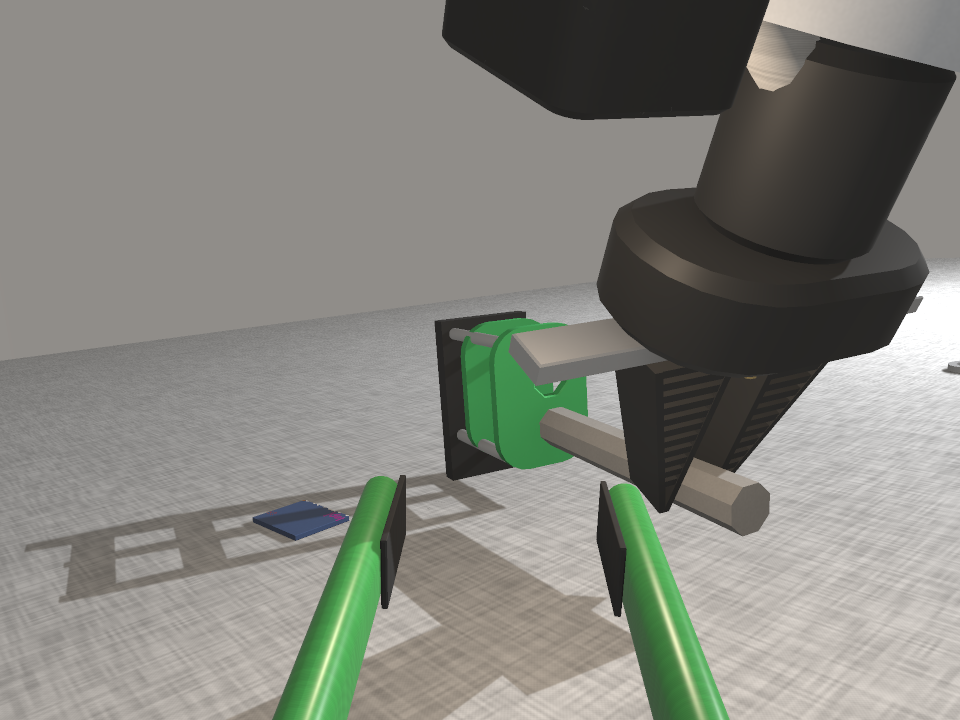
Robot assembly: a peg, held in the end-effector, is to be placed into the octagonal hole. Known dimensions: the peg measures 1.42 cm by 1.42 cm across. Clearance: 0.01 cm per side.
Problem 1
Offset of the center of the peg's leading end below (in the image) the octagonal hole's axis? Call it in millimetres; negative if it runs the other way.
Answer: 17.5
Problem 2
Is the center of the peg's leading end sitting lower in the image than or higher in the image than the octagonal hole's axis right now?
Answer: Lower
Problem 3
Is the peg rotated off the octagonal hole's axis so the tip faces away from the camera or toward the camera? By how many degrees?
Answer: Toward, 1°
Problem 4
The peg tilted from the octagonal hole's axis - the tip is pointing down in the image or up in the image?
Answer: Up
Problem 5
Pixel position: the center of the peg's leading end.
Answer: (555, 425)
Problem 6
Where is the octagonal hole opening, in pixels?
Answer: (551, 377)
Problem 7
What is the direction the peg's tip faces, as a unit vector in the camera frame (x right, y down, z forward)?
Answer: [-0.45, -0.15, 0.88]
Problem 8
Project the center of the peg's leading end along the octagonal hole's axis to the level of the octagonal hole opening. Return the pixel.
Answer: (548, 423)
